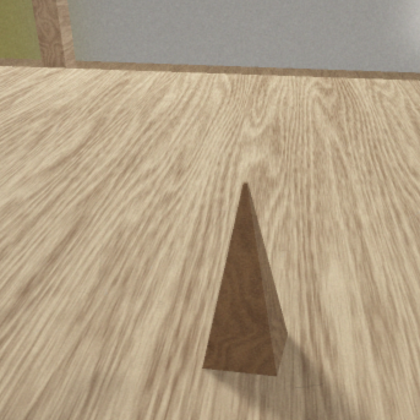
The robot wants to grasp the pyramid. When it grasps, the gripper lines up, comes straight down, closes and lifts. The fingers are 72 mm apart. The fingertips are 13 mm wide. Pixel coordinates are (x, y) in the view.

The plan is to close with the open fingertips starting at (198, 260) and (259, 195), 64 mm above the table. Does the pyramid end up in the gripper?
Yes.
